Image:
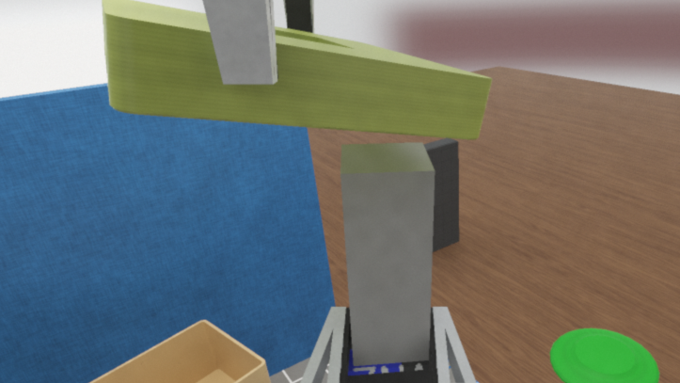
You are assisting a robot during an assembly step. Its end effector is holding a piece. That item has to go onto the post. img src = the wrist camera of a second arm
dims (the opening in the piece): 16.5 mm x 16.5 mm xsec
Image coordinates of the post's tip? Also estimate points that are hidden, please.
(385, 156)
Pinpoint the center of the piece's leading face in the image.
(281, 93)
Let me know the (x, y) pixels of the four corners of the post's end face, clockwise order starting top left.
(341, 144), (422, 142), (434, 170), (340, 173)
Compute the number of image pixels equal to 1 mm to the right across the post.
5.6
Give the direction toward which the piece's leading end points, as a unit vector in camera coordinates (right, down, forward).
[-0.19, 0.91, 0.38]
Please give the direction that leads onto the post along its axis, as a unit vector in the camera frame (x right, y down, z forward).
[-0.01, 0.88, 0.48]
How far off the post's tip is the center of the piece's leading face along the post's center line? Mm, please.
11 mm
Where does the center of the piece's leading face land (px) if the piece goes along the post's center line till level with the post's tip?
(289, 158)
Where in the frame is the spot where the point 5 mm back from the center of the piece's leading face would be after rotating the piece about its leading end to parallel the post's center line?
(277, 60)
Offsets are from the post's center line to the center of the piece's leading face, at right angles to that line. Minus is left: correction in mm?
17 mm
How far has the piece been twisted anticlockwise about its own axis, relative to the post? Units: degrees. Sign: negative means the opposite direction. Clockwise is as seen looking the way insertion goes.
+23
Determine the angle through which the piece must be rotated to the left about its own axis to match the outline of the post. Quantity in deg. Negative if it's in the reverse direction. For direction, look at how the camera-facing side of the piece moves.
+23
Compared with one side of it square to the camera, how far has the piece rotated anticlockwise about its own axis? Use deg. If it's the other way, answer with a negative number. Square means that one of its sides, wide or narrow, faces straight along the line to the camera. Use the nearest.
+17
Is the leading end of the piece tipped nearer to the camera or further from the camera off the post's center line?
nearer
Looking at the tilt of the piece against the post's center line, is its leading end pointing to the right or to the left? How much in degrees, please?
11° left
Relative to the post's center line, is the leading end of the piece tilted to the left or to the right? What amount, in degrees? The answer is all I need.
11° left
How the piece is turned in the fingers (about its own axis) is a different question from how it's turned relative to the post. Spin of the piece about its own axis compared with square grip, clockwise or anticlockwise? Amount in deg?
23° anticlockwise
